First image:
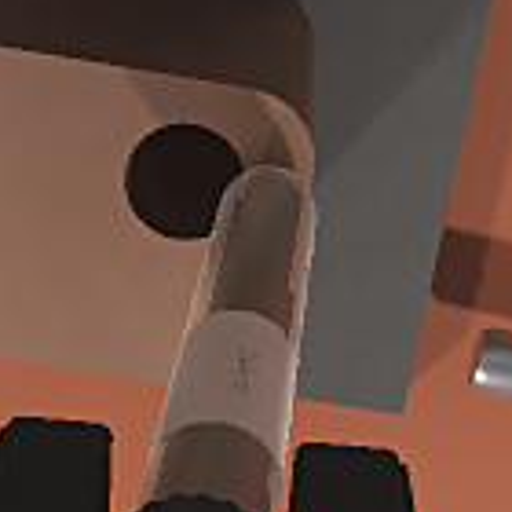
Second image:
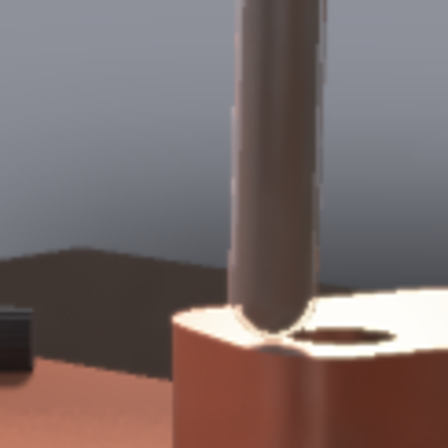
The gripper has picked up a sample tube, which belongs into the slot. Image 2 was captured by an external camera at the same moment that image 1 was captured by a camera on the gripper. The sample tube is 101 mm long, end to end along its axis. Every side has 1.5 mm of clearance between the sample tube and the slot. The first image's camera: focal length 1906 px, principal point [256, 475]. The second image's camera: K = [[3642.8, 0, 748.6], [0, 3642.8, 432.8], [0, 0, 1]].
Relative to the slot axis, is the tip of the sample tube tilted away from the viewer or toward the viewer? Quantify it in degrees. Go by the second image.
2° toward

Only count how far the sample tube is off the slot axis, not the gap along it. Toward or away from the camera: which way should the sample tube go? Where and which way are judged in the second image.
Away from the camera

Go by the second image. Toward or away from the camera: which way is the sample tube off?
Toward the camera

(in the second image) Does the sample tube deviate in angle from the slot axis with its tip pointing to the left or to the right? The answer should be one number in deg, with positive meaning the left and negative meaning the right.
1
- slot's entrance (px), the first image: [184, 182]
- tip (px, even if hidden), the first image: [270, 200]
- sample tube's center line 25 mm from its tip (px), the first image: [255, 274]
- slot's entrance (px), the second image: [343, 336]
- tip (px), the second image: [272, 338]
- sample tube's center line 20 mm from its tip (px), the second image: [276, 185]
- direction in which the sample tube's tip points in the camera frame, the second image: [-0.05, 0.98, 0.17]
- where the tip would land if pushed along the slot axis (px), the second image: [272, 342]
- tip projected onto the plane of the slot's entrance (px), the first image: [270, 199]

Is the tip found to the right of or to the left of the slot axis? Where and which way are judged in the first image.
right
